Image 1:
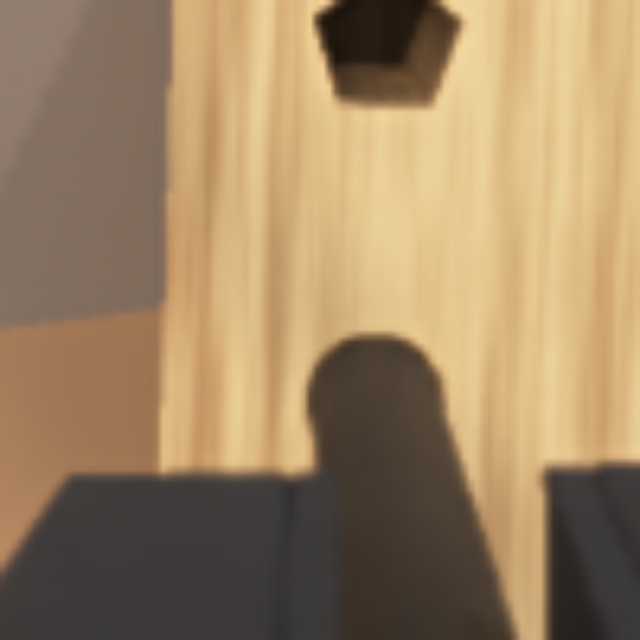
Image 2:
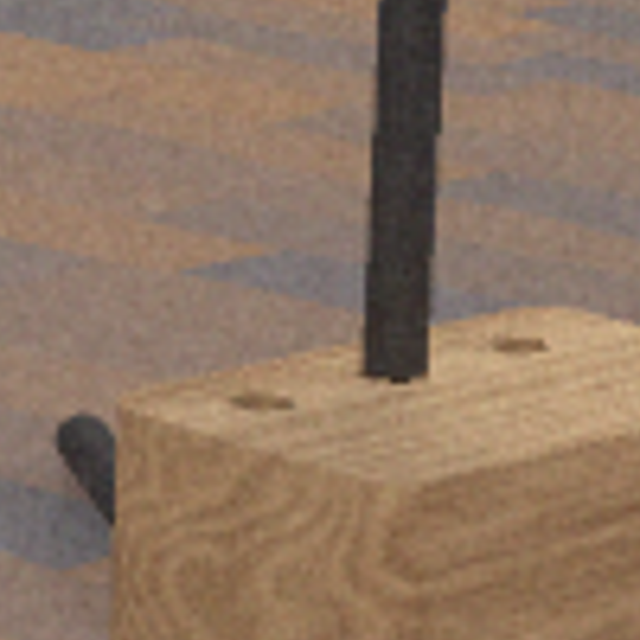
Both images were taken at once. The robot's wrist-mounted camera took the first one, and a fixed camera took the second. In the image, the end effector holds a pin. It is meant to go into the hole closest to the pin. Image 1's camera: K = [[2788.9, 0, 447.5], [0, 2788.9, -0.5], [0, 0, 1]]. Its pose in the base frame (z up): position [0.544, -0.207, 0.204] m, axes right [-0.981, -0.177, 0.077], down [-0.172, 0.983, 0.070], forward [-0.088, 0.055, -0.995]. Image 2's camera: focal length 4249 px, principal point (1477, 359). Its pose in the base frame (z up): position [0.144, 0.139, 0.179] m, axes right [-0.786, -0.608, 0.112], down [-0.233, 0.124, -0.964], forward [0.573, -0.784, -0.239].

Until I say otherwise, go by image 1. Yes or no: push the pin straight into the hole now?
Yes. It's lined up and straight, so slide it straight in.
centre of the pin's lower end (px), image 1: (374, 402)
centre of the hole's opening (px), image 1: (374, 402)
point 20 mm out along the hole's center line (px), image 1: (394, 486)
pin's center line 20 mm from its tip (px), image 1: (391, 484)
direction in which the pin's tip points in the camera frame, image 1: [-0.07, -0.06, 1.00]
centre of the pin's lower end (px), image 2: (394, 368)
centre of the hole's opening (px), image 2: (393, 373)
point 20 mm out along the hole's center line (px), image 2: (402, 207)
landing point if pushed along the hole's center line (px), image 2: (394, 372)
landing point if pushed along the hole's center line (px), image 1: (374, 400)
